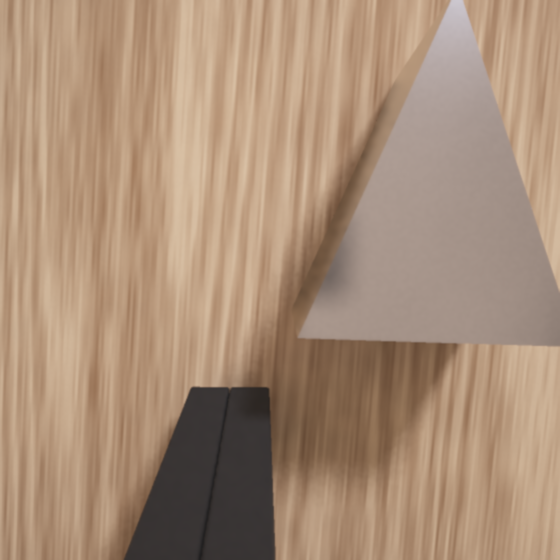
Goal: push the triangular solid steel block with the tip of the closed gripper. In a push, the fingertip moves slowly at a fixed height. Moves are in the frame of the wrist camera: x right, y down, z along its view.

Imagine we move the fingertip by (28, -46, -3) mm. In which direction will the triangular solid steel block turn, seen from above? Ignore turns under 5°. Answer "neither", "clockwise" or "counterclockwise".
clockwise
